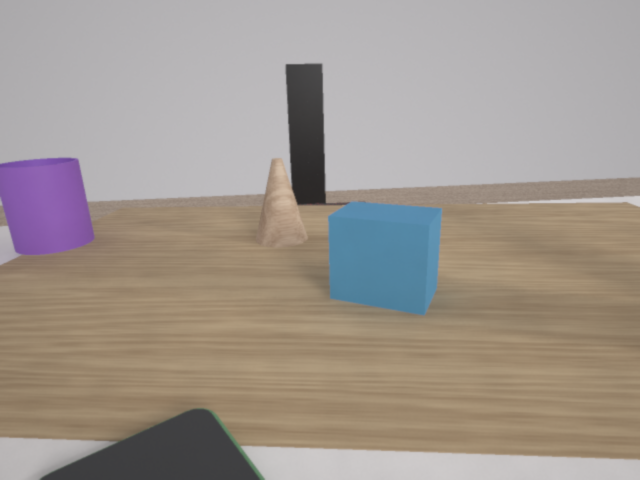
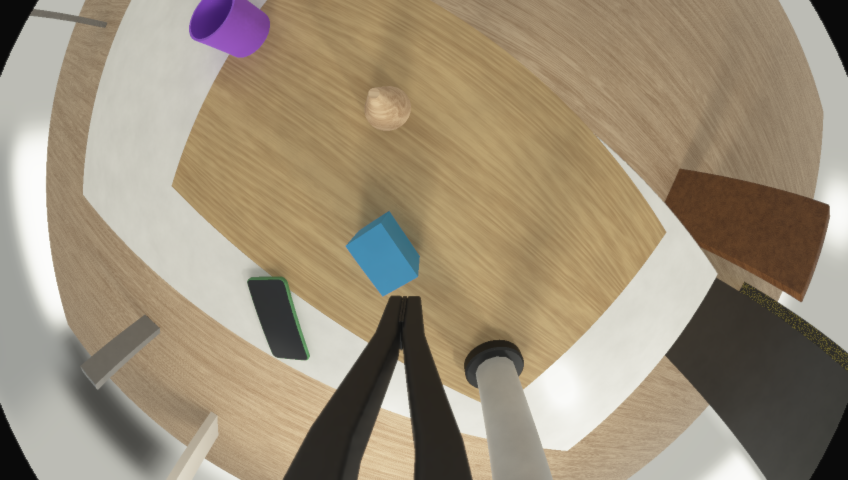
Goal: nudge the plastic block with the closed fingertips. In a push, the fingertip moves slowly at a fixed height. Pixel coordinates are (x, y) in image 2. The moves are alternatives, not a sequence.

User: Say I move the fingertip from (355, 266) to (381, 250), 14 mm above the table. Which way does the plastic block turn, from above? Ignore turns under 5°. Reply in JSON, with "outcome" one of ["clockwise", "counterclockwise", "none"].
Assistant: {"outcome": "none"}

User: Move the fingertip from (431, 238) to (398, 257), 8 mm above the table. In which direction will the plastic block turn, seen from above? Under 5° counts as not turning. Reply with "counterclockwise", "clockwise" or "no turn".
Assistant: clockwise

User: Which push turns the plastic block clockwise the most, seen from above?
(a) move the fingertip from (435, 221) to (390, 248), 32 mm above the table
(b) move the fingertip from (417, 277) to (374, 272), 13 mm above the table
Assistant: (b)

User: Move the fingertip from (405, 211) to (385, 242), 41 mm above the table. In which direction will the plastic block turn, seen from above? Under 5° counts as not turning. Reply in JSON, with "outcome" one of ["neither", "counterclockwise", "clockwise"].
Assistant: {"outcome": "counterclockwise"}

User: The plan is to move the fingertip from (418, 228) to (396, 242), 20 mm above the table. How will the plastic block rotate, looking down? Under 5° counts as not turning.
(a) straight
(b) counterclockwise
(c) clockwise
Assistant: a

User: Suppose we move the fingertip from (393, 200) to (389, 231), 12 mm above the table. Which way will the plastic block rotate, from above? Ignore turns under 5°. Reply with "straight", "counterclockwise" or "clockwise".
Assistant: counterclockwise

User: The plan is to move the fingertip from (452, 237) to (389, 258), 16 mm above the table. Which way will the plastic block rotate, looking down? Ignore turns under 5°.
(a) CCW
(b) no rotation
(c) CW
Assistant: c

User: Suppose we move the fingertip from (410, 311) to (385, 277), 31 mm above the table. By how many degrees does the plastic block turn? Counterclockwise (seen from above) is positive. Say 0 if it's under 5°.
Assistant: -15

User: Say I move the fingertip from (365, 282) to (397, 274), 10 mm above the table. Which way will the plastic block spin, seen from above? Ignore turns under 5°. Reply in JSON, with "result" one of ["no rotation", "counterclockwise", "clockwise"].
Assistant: {"result": "counterclockwise"}

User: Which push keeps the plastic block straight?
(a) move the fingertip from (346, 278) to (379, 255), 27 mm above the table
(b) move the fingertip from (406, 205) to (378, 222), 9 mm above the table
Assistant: (a)
